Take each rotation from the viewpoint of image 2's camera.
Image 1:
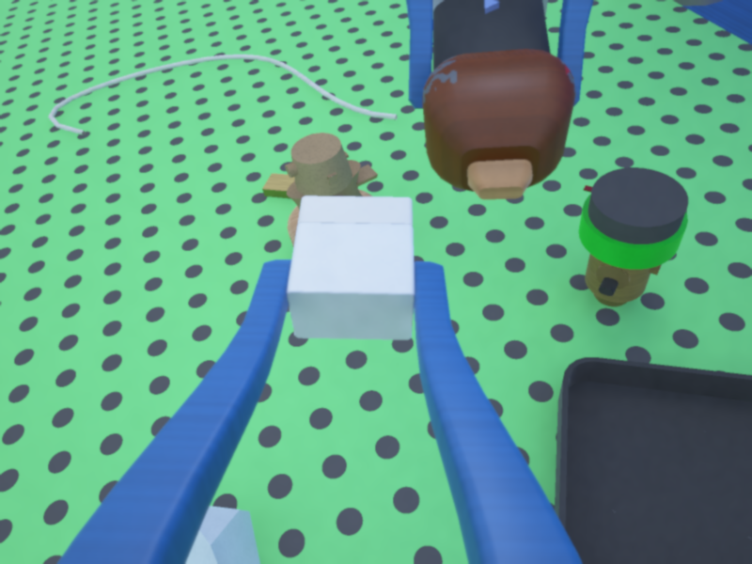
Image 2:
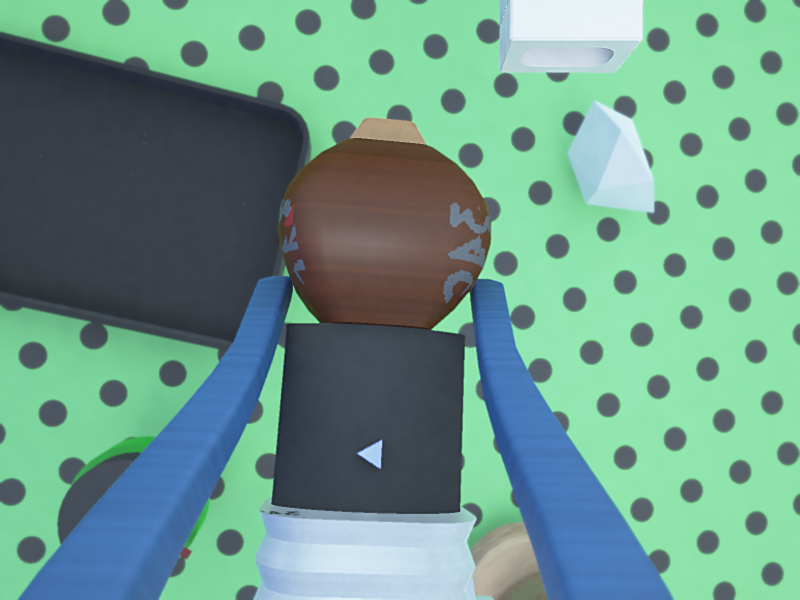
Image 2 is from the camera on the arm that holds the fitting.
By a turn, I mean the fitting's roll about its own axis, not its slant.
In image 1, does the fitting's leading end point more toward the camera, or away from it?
toward
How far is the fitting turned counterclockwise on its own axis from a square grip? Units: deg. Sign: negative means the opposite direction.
-7
